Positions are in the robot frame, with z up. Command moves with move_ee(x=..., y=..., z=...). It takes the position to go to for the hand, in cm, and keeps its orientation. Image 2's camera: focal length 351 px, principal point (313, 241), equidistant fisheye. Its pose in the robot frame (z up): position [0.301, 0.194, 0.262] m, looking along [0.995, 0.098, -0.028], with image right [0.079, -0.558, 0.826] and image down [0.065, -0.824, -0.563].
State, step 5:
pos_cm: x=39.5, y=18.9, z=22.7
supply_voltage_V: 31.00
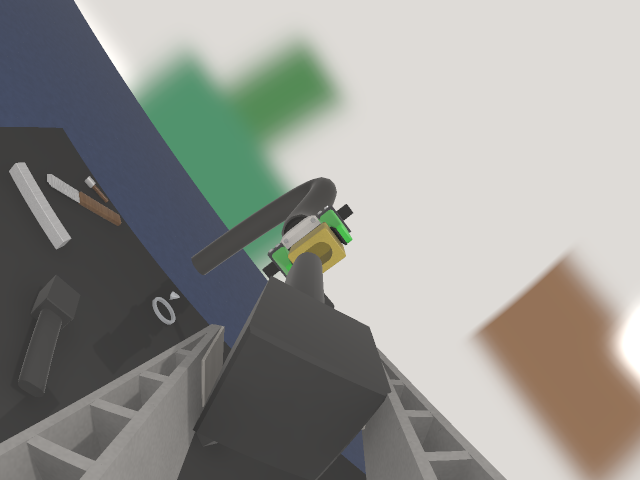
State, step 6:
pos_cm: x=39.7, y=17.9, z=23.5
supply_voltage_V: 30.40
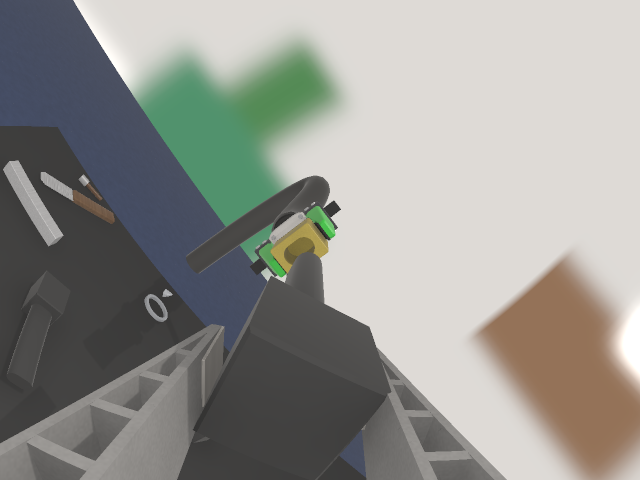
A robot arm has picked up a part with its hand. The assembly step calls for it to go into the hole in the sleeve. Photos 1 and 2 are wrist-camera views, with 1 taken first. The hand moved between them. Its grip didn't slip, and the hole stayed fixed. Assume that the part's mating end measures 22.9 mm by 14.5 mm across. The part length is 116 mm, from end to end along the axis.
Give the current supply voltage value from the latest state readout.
30.40 V
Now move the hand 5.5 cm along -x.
move_ee(x=34.2, y=17.9, z=23.5)
